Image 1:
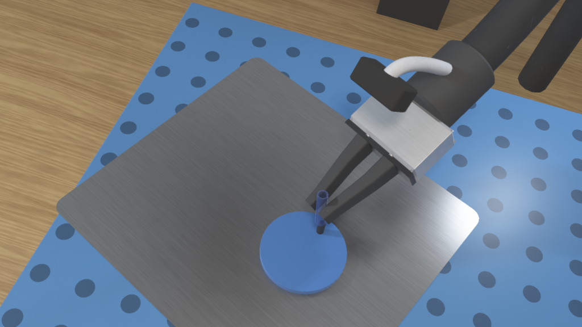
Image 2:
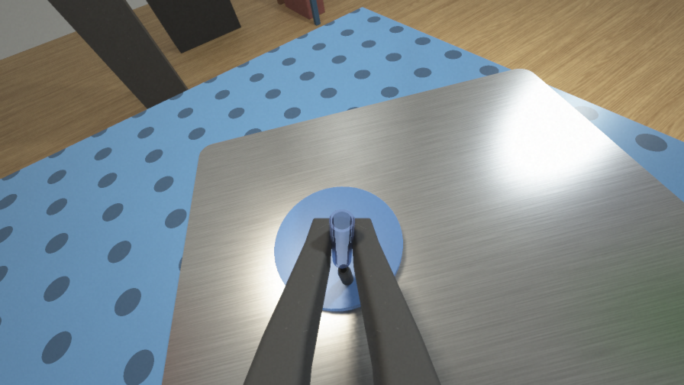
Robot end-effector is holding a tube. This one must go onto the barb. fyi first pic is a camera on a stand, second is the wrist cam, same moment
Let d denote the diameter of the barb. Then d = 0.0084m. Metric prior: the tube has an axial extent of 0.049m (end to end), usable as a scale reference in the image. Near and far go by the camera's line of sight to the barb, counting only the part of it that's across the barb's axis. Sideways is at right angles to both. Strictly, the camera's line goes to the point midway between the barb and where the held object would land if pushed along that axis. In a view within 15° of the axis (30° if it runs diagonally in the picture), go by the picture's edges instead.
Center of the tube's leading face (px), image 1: (320, 221)
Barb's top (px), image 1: (322, 222)
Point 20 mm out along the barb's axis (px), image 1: (325, 213)
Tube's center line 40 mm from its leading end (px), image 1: (322, 199)
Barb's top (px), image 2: (343, 269)
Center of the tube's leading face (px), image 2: (342, 259)
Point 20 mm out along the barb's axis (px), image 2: (338, 257)
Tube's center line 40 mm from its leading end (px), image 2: (342, 229)
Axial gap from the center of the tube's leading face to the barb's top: 6.1 mm
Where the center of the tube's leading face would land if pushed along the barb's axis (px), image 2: (343, 262)
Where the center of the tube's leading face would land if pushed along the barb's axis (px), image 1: (319, 224)
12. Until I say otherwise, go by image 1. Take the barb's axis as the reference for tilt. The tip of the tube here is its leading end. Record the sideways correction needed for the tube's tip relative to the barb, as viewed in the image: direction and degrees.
Left, 6°
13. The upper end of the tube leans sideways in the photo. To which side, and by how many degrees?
Left, 6°
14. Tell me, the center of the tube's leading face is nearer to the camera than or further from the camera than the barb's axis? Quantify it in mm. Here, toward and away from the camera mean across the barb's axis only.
Nearer, 3.5 mm
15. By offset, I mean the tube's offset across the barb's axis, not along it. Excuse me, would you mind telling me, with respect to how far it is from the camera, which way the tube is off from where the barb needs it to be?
Too near the camera
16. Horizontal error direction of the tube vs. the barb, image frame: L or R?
L
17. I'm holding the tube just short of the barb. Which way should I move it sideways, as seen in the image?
Right.
